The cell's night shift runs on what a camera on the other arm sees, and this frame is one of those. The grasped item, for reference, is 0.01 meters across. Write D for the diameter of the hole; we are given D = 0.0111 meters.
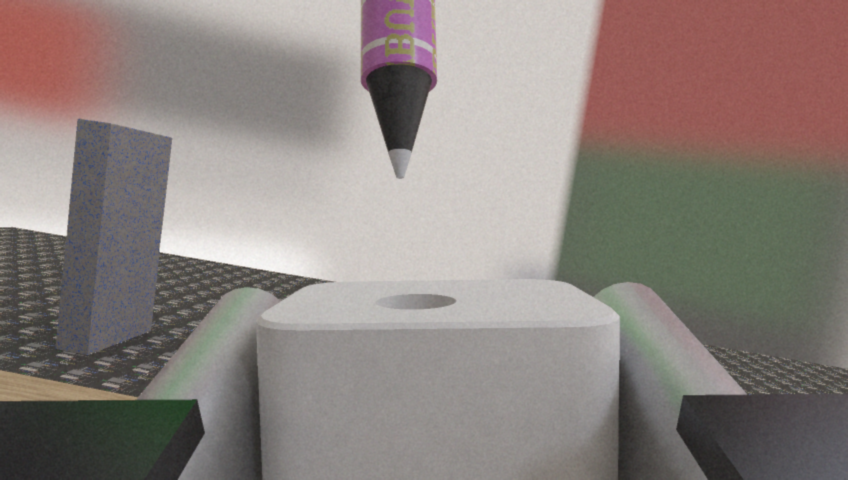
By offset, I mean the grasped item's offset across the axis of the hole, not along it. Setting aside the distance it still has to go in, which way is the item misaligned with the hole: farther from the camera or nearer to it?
Nearer
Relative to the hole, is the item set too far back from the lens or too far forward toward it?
Too far forward toward the lens, 4.4 mm.
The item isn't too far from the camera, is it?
No, it isn't.
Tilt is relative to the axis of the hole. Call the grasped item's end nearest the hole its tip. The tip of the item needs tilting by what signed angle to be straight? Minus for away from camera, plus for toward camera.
-14°
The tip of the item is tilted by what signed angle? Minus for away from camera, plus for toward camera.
+14°
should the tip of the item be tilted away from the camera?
yes
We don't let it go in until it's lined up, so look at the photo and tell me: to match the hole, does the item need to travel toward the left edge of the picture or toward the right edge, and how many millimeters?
Toward the right edge, 1.7 mm
